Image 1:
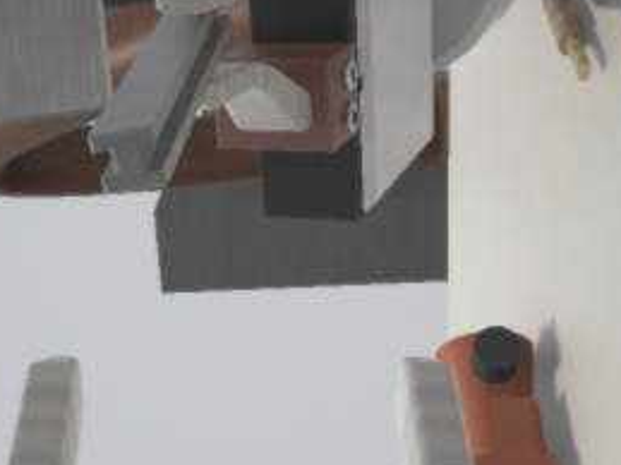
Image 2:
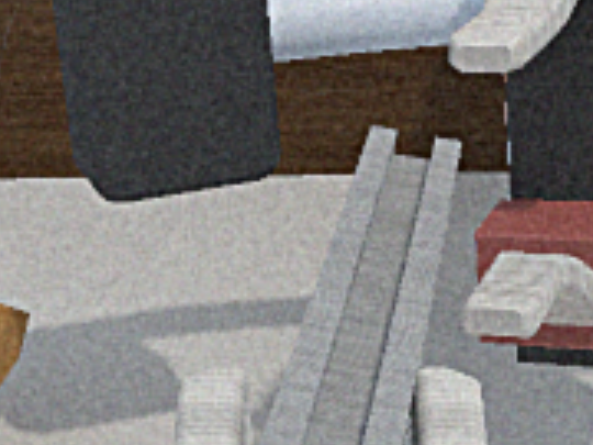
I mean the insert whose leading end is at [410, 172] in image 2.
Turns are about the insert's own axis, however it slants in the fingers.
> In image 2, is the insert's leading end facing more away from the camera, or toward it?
Away
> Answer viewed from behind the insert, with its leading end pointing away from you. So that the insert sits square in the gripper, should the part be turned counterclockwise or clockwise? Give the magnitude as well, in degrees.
Counterclockwise, 7 deg
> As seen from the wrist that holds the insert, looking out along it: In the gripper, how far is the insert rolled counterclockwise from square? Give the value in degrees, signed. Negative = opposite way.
-7
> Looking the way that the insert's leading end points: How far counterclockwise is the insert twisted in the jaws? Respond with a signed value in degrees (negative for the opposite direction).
-7
